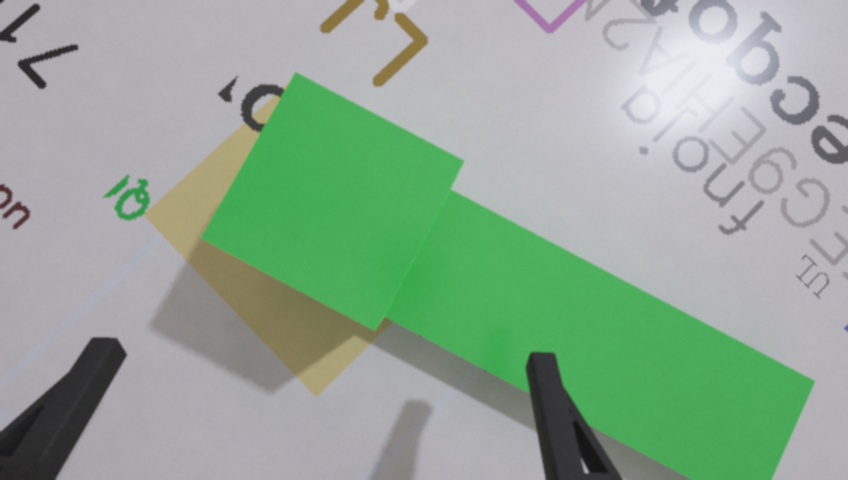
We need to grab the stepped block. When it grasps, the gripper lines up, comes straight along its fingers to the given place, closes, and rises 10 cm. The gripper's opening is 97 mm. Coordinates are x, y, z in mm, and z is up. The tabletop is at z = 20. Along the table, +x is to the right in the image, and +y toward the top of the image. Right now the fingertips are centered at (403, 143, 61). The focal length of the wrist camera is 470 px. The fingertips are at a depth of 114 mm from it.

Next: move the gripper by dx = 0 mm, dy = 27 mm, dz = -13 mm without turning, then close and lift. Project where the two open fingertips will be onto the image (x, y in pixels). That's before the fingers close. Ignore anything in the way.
(157, 236) and (513, 250)

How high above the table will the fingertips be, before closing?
28 mm

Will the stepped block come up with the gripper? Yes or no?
Yes

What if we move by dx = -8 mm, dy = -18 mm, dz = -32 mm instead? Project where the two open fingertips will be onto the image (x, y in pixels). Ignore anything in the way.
(159, 388) and (476, 398)

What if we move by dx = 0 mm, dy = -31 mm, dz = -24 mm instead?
(169, 444) and (508, 454)
